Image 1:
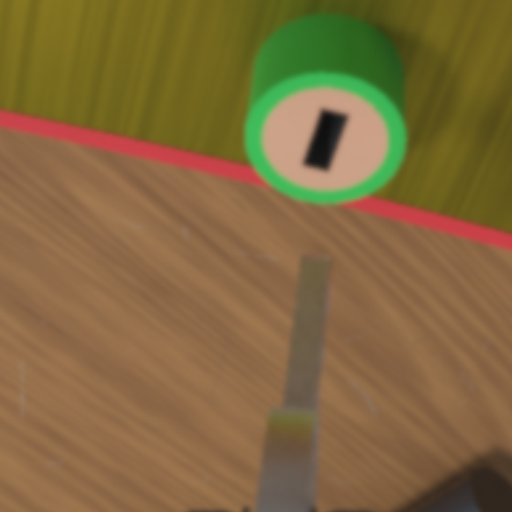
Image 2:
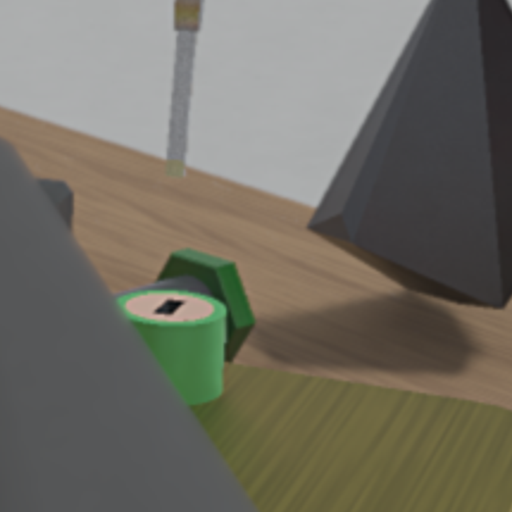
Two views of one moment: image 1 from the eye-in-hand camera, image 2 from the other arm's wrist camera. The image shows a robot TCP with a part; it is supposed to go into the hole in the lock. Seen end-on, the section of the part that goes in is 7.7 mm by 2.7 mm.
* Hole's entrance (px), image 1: (325, 140)
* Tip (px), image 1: (317, 263)
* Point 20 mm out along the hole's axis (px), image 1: (318, 254)
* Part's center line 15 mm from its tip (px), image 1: (303, 383)
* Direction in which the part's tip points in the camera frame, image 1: [0.10, -0.84, 0.53]
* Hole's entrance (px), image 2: (169, 307)
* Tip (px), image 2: (174, 176)
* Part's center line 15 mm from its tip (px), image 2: (183, 79)
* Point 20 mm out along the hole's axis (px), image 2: (174, 183)
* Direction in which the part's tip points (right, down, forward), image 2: [-0.07, 0.99, 0.13]
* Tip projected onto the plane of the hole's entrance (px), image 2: (169, 307)
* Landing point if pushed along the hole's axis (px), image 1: (324, 141)

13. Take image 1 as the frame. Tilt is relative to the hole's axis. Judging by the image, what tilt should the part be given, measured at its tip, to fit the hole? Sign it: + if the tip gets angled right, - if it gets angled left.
-2°

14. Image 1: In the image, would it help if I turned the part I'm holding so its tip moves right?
No

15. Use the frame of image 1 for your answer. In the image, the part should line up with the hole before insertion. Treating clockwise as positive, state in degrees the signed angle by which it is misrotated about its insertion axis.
-15°

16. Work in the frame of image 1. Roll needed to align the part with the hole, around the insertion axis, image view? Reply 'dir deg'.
cw 15

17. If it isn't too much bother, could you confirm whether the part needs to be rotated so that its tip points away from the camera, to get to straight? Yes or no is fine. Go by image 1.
Yes

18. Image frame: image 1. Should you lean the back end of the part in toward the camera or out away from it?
toward

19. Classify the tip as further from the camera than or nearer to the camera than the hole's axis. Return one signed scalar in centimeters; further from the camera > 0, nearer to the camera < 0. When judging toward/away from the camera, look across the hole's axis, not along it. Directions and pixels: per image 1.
0.01

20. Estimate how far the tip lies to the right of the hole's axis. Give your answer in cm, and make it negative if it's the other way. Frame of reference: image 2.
0.00
